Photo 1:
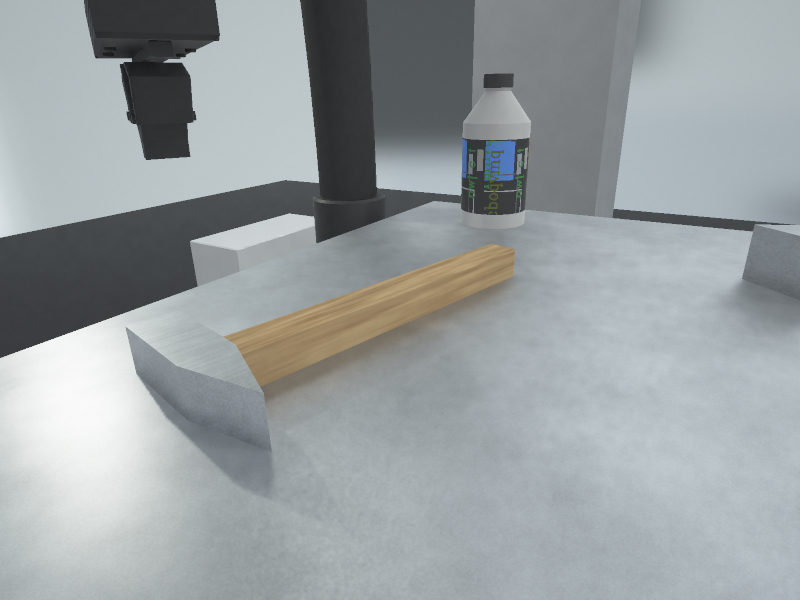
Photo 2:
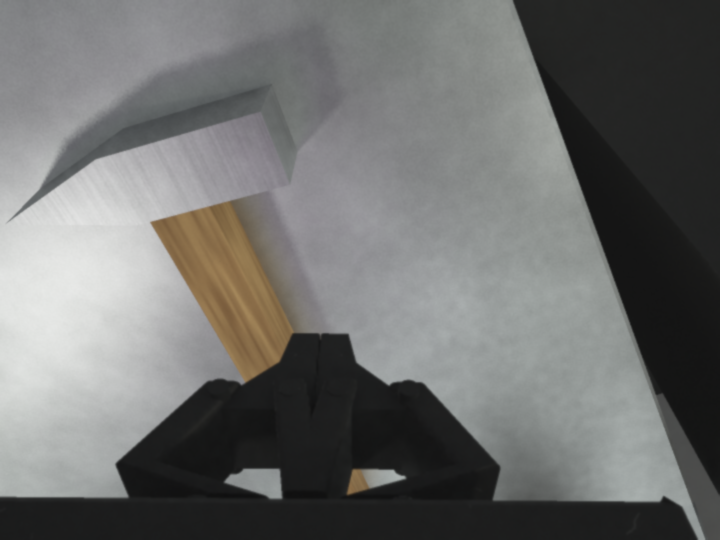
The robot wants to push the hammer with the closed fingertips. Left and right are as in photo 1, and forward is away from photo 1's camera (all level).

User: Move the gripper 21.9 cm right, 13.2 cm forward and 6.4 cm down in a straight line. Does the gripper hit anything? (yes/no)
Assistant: no
